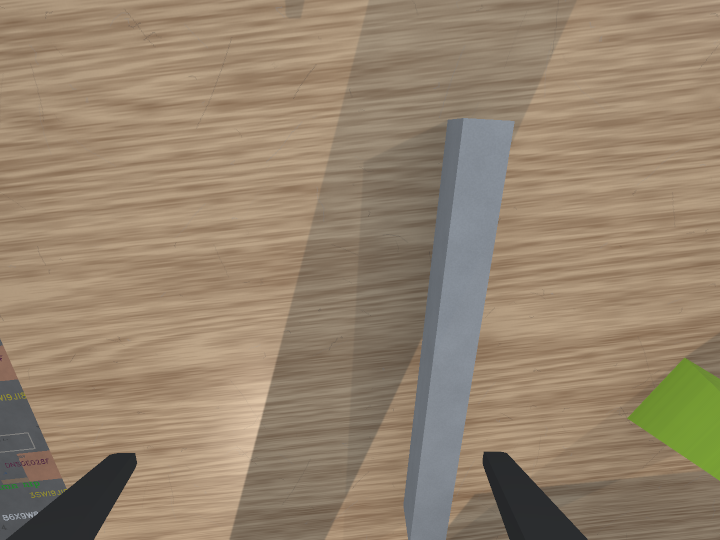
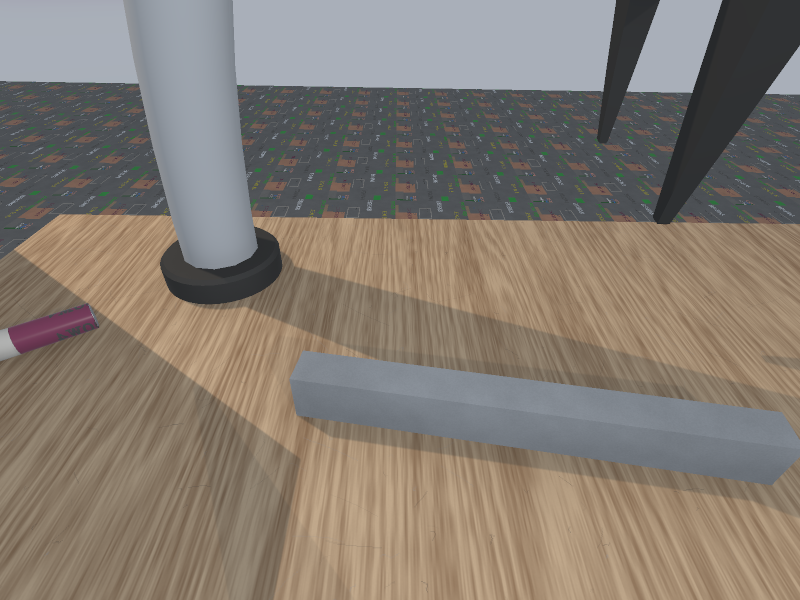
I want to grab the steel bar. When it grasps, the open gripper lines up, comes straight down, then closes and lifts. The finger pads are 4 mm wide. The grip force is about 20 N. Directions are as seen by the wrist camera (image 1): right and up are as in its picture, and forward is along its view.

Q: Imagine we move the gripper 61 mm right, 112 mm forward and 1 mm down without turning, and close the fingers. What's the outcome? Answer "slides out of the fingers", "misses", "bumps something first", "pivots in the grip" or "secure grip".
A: secure grip
